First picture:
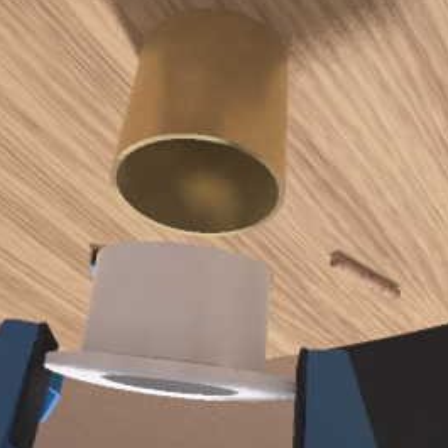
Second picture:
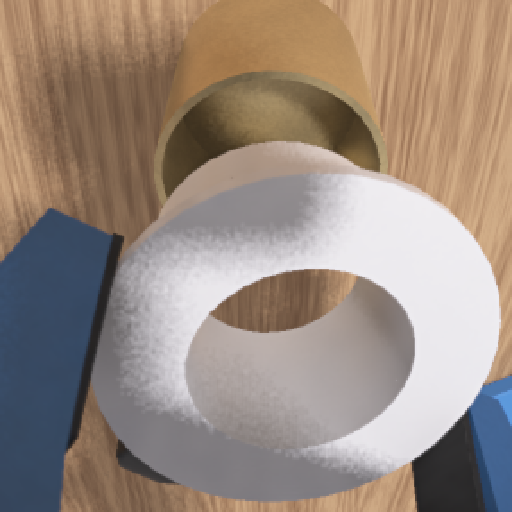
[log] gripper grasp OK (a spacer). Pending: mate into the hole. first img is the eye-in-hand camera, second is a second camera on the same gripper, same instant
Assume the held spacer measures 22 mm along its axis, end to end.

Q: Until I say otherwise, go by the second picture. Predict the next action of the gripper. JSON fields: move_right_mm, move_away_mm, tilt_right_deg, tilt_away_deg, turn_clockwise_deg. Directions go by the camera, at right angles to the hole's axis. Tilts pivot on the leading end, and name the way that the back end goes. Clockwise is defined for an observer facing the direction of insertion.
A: {"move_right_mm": -0.2, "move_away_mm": -0.2, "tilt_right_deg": -7, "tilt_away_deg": 10, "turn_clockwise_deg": 0}
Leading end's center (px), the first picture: [183, 269]
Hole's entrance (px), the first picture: [196, 190]
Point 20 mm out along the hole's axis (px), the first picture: [184, 276]
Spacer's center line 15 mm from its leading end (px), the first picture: [174, 347]
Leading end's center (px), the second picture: [274, 258]
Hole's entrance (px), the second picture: [271, 177]
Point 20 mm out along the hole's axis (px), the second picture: [273, 264]
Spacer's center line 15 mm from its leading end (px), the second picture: [292, 326]
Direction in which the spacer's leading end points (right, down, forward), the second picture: [-0.14, -0.50, 0.85]
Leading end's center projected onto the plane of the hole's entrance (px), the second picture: [272, 178]
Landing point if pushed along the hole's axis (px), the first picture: [195, 190]
